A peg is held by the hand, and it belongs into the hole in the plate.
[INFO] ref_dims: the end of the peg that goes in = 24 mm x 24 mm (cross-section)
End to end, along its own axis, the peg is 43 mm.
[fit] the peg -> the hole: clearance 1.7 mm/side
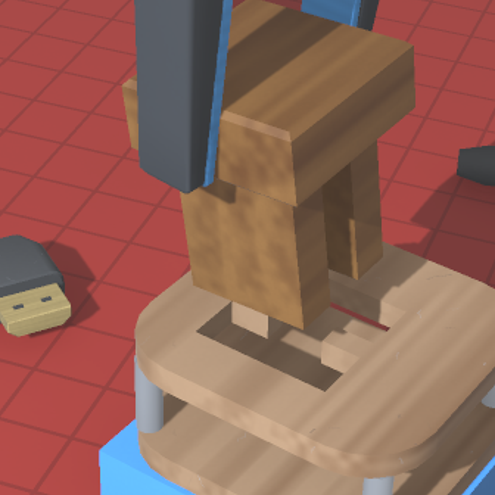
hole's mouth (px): (302, 321)
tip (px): (289, 275)
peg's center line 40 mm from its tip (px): (270, 77)
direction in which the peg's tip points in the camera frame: [0.06, 0.79, 0.61]
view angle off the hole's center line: 52°
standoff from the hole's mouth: 8.9 mm
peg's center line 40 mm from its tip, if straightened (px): (298, 77)
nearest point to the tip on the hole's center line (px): (304, 281)
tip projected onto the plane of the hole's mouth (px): (287, 314)
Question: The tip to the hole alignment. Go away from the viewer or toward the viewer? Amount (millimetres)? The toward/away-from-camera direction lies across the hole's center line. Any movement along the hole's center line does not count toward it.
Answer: toward, 1.8 mm
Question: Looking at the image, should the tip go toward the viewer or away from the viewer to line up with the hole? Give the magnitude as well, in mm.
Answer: toward, 1.8 mm
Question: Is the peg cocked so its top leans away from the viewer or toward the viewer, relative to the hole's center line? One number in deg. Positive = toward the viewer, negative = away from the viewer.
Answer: 0
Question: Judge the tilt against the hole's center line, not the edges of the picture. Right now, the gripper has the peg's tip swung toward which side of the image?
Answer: Right
